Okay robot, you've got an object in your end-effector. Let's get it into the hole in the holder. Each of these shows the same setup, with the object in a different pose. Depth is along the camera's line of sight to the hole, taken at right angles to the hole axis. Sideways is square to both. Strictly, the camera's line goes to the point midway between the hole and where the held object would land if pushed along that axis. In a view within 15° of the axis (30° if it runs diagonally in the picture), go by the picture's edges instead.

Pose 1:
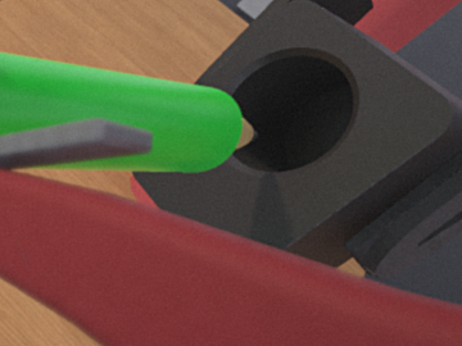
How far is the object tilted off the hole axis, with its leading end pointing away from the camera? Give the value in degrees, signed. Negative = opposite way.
5.3

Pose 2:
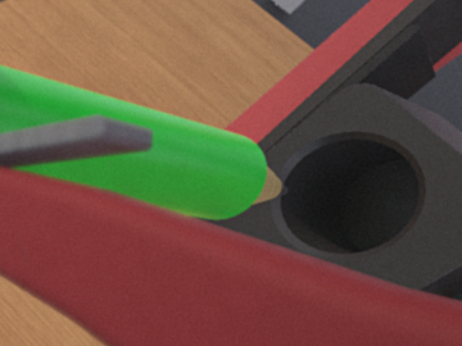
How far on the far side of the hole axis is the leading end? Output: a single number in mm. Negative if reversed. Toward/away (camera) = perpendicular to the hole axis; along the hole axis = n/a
1.7
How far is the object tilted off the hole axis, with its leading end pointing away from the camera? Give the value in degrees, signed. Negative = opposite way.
0.1

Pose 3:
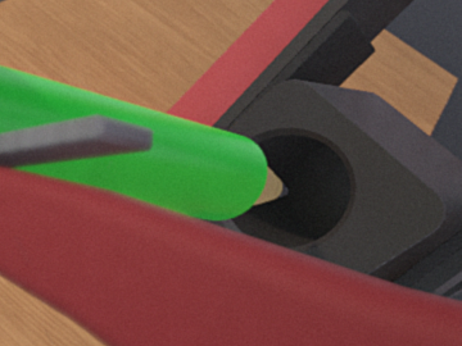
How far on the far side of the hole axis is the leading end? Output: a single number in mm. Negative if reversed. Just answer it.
-5.0
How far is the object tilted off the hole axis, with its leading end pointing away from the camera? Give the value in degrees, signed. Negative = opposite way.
0.0

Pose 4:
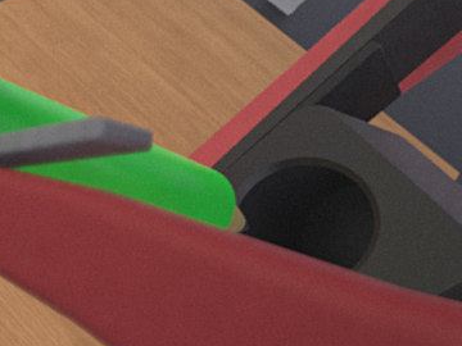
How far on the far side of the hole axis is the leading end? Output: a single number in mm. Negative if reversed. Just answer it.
7.3
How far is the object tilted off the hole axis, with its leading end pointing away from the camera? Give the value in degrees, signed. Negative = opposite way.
3.3
